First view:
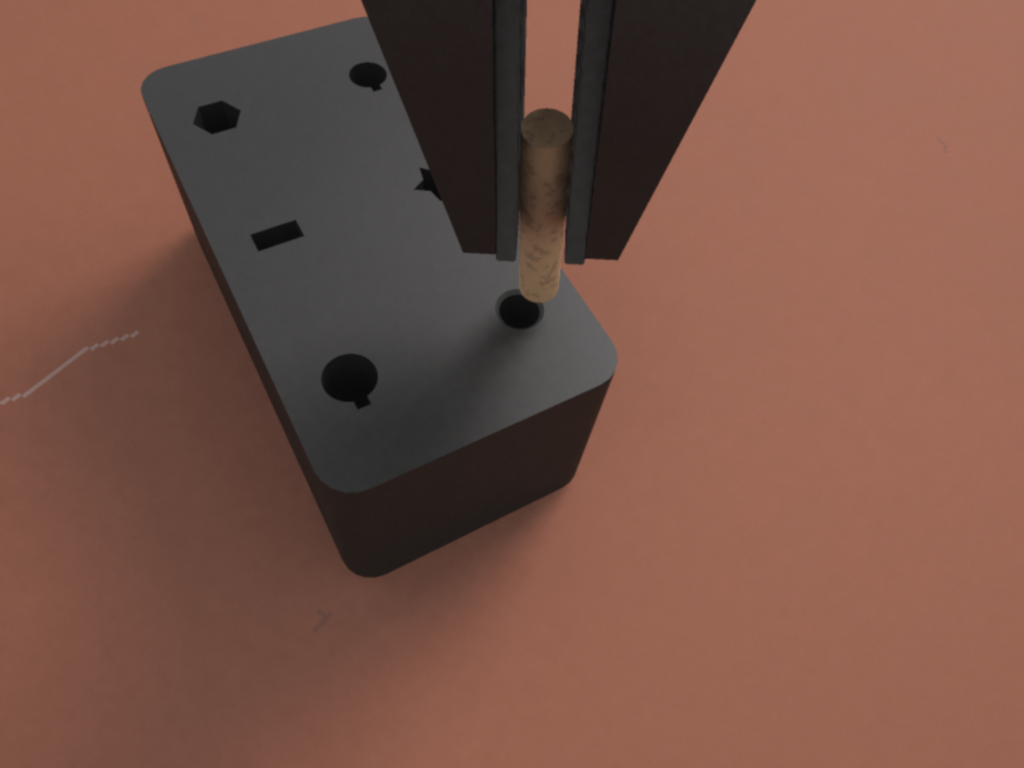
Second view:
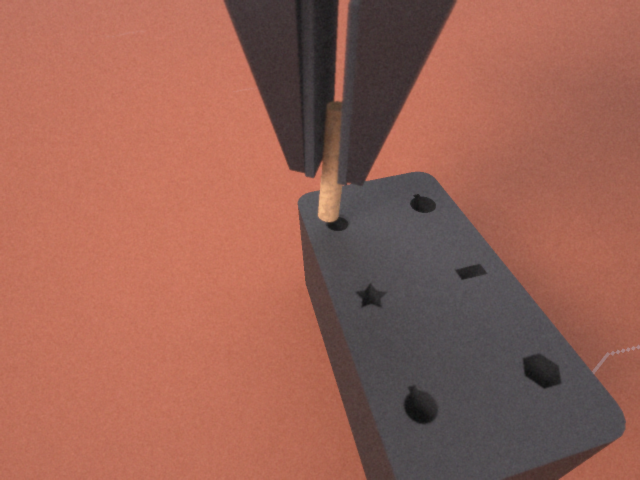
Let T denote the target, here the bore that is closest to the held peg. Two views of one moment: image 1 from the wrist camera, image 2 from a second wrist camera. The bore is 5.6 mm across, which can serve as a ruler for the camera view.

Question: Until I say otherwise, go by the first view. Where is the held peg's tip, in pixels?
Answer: (538, 285)
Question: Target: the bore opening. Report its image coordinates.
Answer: (519, 308)
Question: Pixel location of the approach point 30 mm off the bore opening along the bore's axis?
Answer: (547, 141)
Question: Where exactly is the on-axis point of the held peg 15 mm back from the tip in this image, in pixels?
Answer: (542, 215)
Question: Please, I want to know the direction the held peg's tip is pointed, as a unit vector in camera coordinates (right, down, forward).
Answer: [0.00, 0.43, 0.90]
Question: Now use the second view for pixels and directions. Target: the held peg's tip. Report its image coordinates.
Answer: (328, 215)
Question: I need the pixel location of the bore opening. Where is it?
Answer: (337, 222)
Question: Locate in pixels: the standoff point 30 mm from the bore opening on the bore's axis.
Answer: (337, 118)
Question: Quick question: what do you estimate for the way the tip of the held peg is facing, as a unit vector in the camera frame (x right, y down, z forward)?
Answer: [-0.07, 0.74, 0.67]
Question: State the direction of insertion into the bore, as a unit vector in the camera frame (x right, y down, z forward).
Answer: [0.04, 0.70, 0.71]
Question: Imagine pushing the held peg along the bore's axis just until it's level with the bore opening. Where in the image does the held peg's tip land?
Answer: (328, 225)
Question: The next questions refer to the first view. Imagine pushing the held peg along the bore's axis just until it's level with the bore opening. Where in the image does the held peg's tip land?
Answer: (535, 300)
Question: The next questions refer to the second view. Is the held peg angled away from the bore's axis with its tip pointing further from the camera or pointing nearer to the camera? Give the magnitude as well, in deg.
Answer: 3 degrees nearer
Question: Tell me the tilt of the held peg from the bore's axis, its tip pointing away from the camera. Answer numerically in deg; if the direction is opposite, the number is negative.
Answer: -3
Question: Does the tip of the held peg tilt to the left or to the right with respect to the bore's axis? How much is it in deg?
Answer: 6 degrees left
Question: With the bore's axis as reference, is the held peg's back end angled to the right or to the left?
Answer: Right
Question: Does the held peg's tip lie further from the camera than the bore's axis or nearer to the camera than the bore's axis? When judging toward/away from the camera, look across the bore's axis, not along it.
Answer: Nearer
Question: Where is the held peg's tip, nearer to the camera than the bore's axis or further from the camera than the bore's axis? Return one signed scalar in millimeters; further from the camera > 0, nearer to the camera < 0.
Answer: -1
